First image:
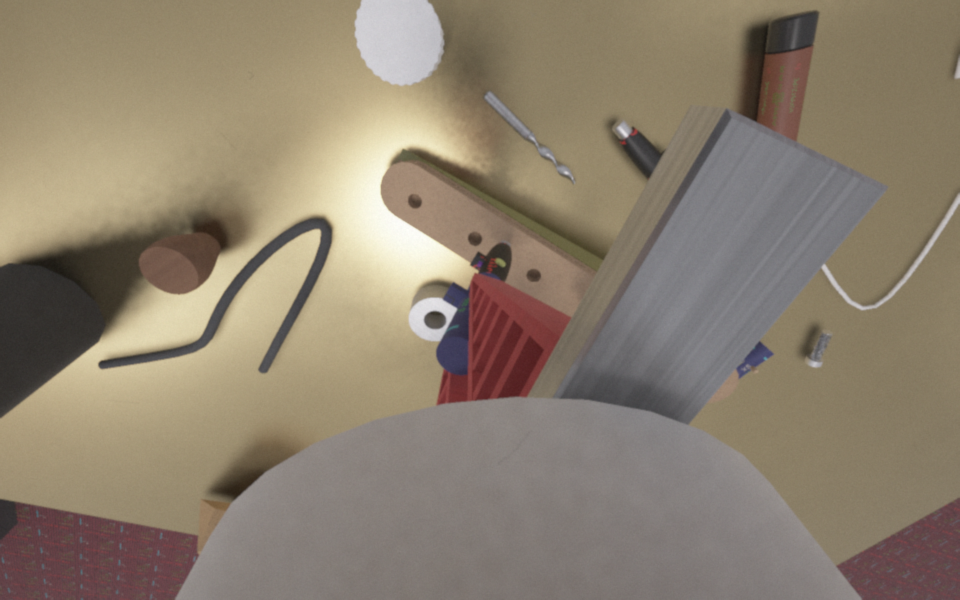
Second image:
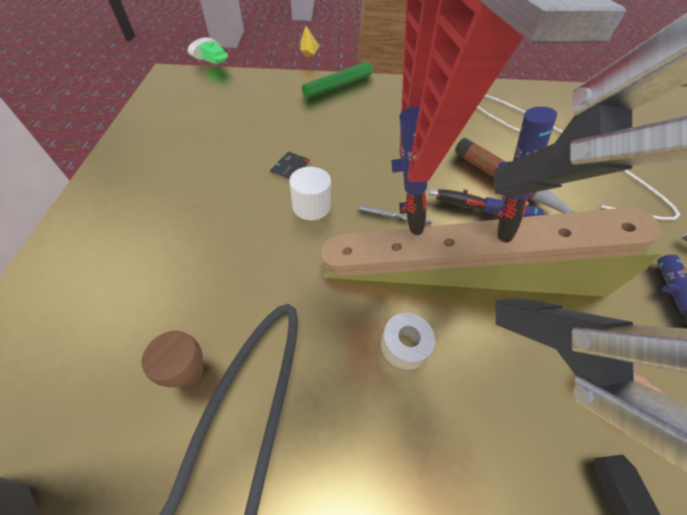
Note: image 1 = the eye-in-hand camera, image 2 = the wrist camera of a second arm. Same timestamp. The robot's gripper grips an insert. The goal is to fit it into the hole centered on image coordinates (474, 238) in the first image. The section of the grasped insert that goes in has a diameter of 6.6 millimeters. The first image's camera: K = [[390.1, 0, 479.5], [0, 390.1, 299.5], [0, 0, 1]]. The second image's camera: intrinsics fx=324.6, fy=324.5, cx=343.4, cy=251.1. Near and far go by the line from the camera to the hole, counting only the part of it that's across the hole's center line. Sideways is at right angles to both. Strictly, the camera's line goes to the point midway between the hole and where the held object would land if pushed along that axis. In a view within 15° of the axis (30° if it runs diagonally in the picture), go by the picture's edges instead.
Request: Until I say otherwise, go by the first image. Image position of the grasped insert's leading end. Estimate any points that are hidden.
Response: (504, 246)
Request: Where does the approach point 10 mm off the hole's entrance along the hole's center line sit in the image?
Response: (470, 244)
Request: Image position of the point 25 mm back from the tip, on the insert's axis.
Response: (496, 266)
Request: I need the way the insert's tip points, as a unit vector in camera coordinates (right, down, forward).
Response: [0.19, -0.45, 0.87]
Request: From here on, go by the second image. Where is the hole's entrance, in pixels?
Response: (396, 246)
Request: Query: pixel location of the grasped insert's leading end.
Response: (417, 236)
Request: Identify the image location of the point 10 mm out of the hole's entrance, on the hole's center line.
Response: (395, 237)
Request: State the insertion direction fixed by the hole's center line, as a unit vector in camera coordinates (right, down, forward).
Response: [0.21, 0.59, 0.78]
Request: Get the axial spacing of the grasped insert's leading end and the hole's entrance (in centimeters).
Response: 0.29
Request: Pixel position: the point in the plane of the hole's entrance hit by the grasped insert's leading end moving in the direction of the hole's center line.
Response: (417, 238)
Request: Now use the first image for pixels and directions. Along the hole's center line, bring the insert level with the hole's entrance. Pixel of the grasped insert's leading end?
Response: (505, 245)
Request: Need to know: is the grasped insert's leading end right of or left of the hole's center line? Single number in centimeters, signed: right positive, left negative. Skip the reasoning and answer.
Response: 1.42
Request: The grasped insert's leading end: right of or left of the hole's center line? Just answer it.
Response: Right
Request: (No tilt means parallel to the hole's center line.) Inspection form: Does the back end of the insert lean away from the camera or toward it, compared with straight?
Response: The back end leans 3° away from the camera.
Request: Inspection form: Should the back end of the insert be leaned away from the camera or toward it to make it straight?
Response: The back end should be leaned 3° toward the camera.
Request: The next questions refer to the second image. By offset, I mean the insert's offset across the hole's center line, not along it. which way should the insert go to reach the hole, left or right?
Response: left
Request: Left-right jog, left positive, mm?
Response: 14.1 mm
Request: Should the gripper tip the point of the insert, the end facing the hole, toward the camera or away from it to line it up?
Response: Toward the camera
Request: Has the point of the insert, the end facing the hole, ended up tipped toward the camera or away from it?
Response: Away from it
